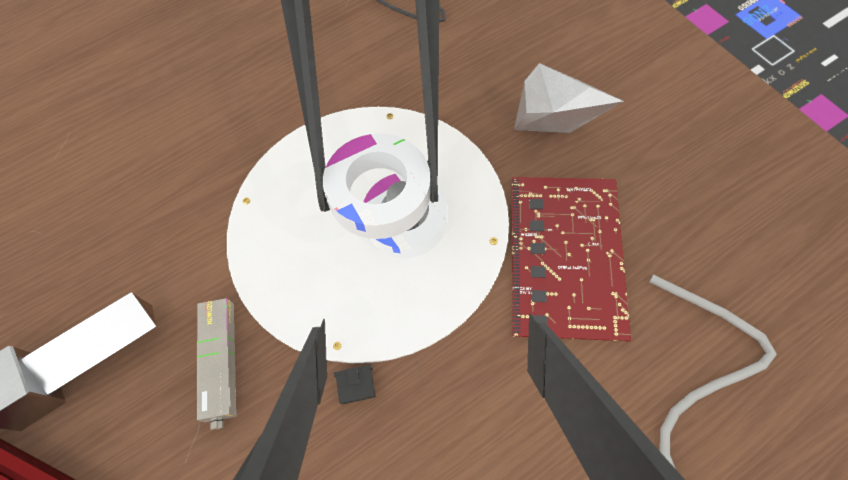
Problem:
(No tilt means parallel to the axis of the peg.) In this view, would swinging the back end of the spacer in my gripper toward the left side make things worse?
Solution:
No
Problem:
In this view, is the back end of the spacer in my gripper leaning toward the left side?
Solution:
No
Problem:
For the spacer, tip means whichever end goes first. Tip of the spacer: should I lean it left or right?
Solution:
Right.
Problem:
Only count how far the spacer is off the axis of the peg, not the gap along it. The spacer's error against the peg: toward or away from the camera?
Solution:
Toward
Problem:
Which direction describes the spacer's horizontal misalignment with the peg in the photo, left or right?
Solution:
Left
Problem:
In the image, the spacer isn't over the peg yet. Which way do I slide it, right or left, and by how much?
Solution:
Right, 11 mm
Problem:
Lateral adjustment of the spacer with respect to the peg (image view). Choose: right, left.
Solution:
Right
